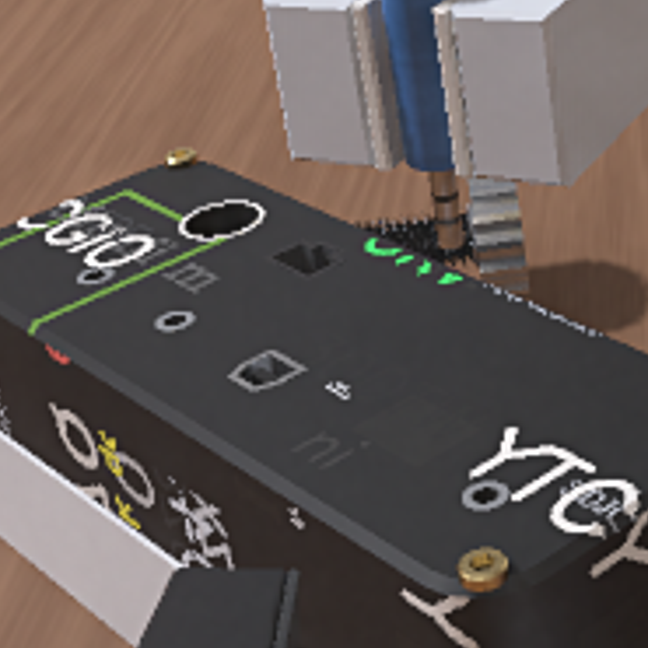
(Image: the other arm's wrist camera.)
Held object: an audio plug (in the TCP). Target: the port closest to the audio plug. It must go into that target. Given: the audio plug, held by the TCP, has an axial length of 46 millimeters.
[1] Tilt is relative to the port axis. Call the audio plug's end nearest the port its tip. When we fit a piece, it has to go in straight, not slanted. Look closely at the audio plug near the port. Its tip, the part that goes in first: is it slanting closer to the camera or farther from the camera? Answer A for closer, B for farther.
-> B
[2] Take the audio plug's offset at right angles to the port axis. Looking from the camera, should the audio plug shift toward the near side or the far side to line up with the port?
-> Near side
